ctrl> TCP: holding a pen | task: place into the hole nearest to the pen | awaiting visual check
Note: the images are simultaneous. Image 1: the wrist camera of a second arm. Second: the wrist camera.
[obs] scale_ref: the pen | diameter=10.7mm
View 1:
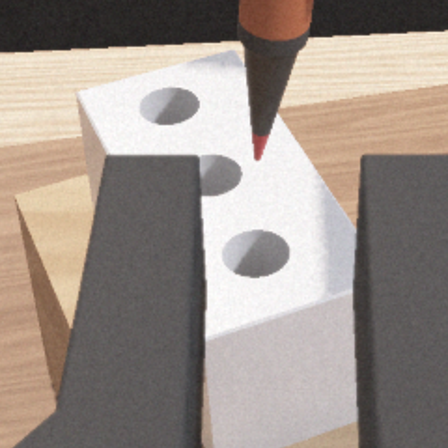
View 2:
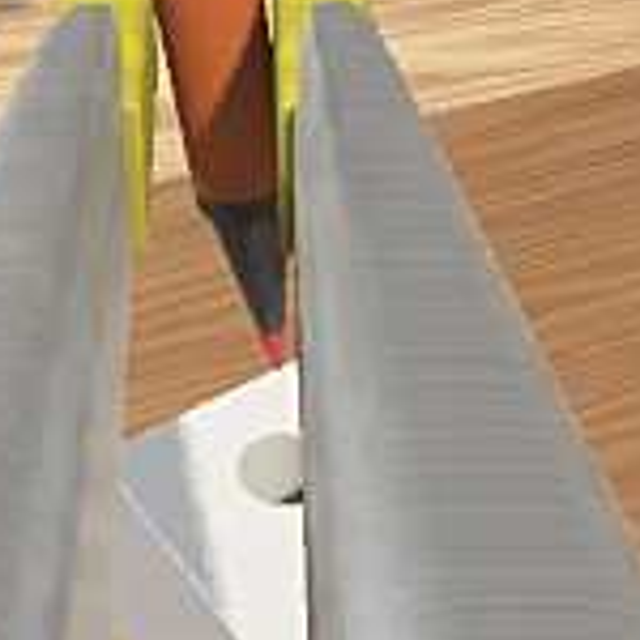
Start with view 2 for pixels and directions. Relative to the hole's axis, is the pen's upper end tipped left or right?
left

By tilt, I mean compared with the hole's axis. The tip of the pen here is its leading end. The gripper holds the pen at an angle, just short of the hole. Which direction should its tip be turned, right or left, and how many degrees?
Left, 8 degrees

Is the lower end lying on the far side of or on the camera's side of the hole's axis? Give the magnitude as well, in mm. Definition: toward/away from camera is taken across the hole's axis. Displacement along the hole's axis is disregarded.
2.2 mm to the camera's side

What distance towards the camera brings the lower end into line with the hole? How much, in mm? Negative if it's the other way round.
-2.2
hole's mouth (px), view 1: (255, 253)
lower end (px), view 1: (257, 159)
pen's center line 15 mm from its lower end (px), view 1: (266, 86)
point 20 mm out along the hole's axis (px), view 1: (249, 161)
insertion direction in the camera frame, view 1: [0.04, 0.79, 0.61]
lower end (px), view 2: (279, 366)
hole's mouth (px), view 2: (285, 468)
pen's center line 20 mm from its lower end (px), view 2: (253, 230)
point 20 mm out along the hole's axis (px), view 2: (285, 344)
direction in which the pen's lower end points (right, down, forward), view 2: [0.16, 0.83, 0.54]
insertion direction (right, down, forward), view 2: [0.02, 0.84, 0.55]
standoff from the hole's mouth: 18.7 mm
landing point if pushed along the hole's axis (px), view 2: (279, 482)
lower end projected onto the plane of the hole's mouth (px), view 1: (262, 244)

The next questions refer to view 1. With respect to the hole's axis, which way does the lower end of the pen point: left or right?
left

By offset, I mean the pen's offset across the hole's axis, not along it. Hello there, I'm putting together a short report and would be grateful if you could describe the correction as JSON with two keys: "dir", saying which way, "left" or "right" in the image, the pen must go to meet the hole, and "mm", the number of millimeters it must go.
{"dir": "left", "mm": 1.2}
